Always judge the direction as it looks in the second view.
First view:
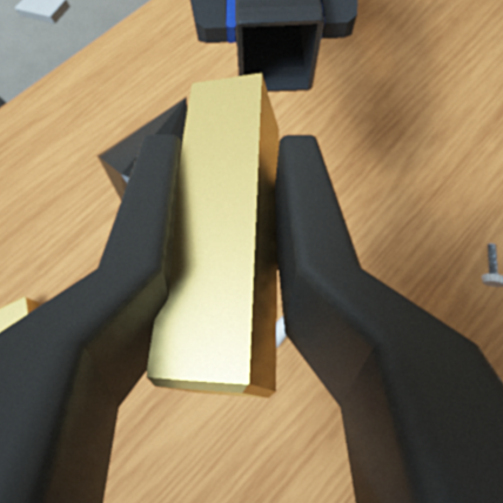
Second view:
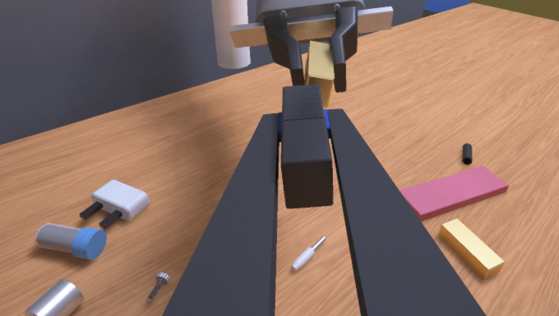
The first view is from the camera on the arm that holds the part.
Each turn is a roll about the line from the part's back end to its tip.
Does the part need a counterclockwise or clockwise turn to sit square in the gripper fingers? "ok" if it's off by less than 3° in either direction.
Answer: counterclockwise
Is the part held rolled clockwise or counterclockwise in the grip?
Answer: clockwise
